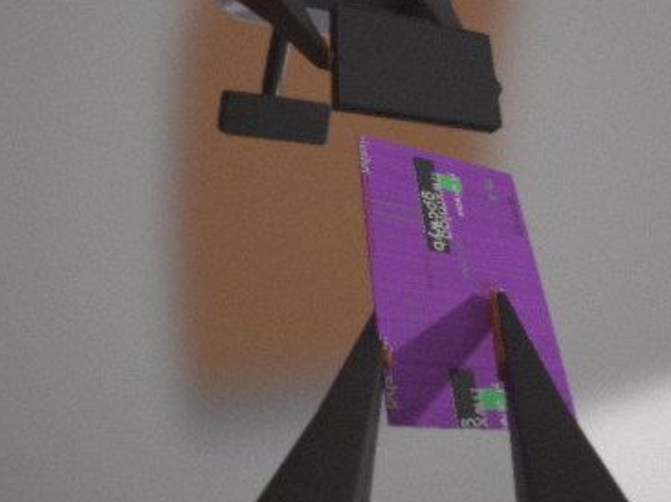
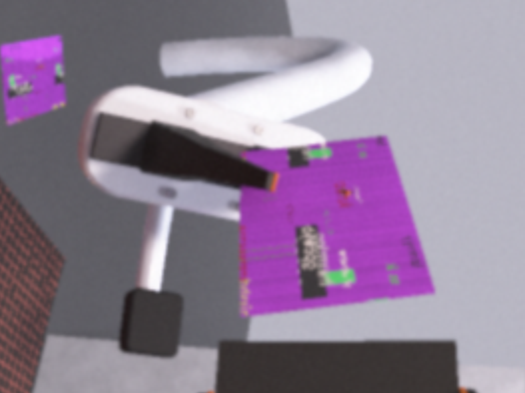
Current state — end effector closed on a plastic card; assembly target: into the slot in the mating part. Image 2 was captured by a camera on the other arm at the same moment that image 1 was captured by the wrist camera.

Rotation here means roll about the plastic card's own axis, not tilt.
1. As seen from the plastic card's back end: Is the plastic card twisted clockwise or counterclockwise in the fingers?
Clockwise
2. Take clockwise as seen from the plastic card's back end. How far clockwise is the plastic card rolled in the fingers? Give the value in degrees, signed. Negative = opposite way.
30
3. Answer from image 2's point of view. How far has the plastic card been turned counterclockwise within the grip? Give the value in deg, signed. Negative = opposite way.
30
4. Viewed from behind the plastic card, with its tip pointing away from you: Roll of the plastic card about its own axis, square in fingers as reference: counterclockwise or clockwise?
Clockwise
